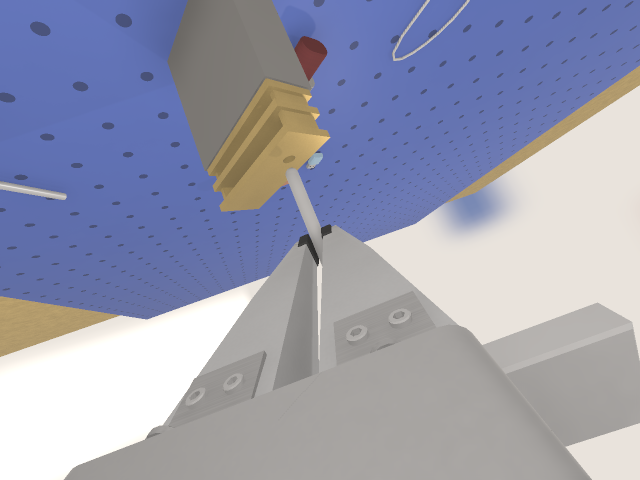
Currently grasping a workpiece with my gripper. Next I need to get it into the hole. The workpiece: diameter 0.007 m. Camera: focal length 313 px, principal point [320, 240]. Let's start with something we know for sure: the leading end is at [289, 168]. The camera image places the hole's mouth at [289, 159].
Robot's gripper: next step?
Shift the workpiece 0.002 m right and 0.001 m away from the camera. Then slide it straight in.
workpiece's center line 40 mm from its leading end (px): [317, 235]
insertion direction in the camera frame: [-0.37, -0.91, 0.20]
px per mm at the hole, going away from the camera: 0.9
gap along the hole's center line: 0.005 m
